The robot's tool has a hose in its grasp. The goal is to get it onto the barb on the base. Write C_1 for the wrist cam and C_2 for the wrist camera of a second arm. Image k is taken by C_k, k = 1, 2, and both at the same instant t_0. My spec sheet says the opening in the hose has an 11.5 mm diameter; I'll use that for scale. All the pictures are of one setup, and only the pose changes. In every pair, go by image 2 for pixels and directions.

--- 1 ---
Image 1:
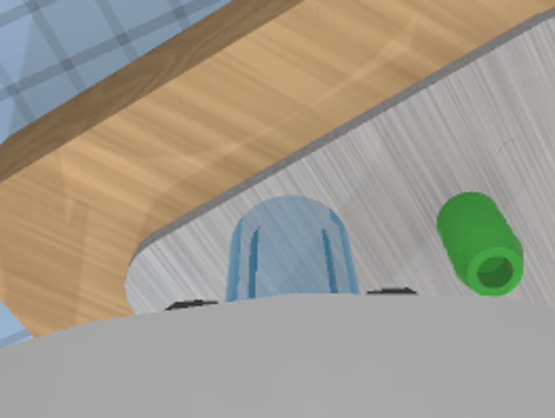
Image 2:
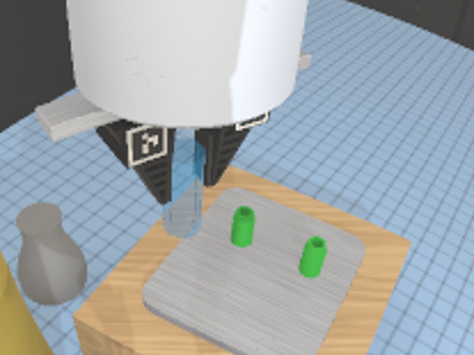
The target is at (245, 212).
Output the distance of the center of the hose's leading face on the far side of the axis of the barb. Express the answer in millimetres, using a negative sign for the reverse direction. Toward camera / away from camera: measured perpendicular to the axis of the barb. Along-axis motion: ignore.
-12.8
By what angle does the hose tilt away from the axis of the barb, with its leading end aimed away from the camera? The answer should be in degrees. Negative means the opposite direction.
0.0
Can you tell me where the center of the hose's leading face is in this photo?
(181, 224)

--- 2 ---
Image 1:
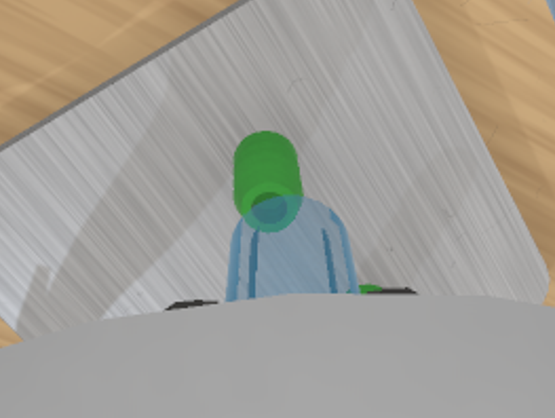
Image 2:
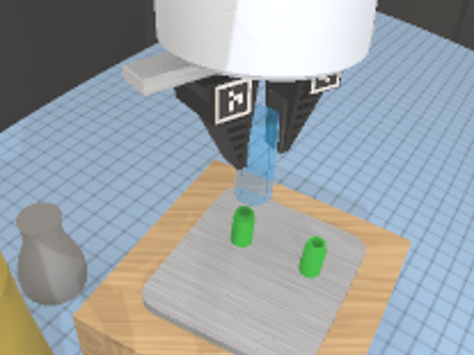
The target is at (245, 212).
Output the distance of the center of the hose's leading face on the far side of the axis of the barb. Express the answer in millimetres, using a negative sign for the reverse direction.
+0.8
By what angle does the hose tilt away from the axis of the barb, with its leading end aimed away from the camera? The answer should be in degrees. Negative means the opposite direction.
-1.1
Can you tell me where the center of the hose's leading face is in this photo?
(253, 194)

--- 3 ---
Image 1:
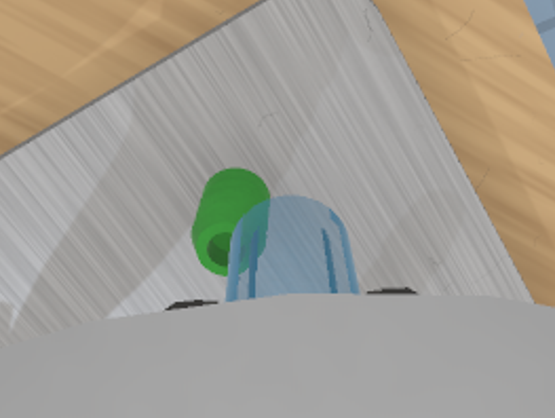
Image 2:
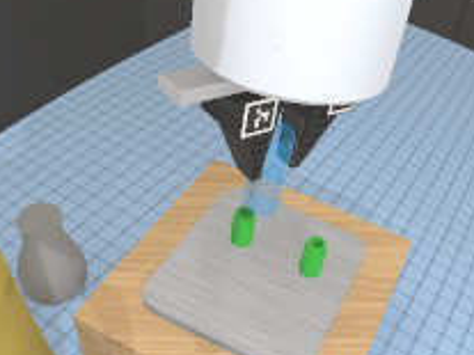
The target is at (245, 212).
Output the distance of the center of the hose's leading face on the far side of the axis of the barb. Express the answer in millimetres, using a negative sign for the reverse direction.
+6.2
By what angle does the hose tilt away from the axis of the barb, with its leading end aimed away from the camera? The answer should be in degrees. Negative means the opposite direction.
-1.7
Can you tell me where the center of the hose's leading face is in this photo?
(260, 204)
